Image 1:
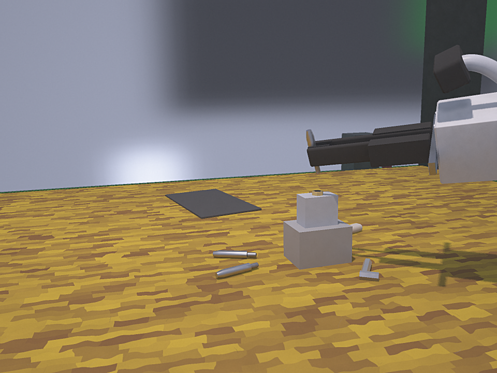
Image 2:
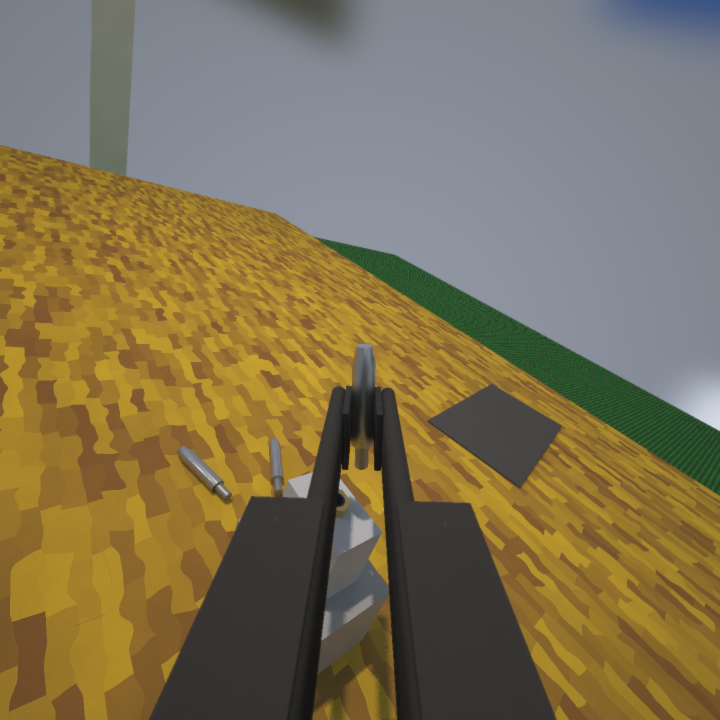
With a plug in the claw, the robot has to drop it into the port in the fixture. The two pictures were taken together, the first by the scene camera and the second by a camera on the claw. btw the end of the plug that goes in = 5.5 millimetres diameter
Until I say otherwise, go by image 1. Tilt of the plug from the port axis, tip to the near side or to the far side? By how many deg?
far side, 15 degrees
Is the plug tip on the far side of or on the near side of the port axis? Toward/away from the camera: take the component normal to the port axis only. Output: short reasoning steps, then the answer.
Image 1: tip at [318, 172], port at [317, 191]
Image 2: tip at [361, 467], port at [336, 499]
Let g be the gap along the axis, d the offset away from image 1's camera, and s the offset to the right in image 1
s ≈ 0.8 mm
In image 1 it looks 20.5 mm out along the axis: 0.98 g + 0.2 d = 20.5
In image 2 it looks 4.3 mm across the axis (right is positive): 0.88 d + 0.47 s = 4.3
Solving: g = 20.0 mm, d = 4.5 mm
So: far side
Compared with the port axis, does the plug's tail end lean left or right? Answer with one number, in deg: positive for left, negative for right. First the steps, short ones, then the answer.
Tip at [318, 172]
50 mm back along its center line: [308, 131]
If it were straight, that would be at [318, 127]
The difference has a component of 9.9 px left
At about 0.93 px/mm, that's 9.9 / 0.93 = 10.6 mm
Its tail end leans asin(10.6 / 50) = 12° that way, so its tip points right
So: +12
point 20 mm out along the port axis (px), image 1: [317, 173]
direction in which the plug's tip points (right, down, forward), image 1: [0.27, 0.88, 0.39]
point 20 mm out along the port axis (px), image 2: [350, 464]
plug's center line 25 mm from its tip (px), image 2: [362, 411]
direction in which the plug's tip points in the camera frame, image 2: [-0.02, 0.95, 0.30]
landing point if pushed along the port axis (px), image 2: [346, 501]
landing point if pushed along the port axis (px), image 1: [318, 190]
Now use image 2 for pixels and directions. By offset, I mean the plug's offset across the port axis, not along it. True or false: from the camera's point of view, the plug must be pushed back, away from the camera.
False
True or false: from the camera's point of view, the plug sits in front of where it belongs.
False
